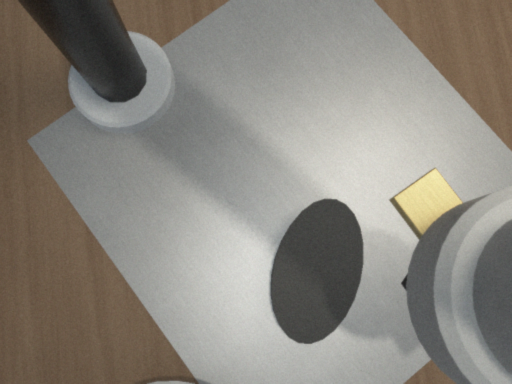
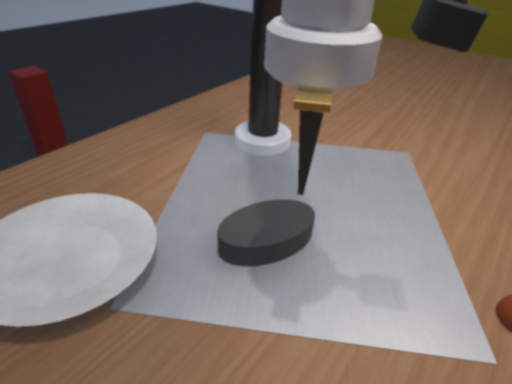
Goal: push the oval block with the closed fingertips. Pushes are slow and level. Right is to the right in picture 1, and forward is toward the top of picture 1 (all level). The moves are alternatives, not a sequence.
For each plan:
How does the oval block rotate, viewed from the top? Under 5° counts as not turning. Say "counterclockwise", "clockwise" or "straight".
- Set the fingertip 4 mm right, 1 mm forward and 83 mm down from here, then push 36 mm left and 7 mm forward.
straight
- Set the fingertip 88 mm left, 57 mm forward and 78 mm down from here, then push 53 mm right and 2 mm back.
clockwise
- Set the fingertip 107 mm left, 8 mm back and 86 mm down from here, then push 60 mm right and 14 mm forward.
counterclockwise
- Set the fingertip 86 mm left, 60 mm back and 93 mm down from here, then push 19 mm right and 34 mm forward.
straight
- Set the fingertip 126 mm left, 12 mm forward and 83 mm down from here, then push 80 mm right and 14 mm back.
counterclockwise
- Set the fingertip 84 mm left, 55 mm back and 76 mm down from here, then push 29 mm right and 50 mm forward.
straight
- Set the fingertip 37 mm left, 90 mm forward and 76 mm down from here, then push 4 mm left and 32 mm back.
straight
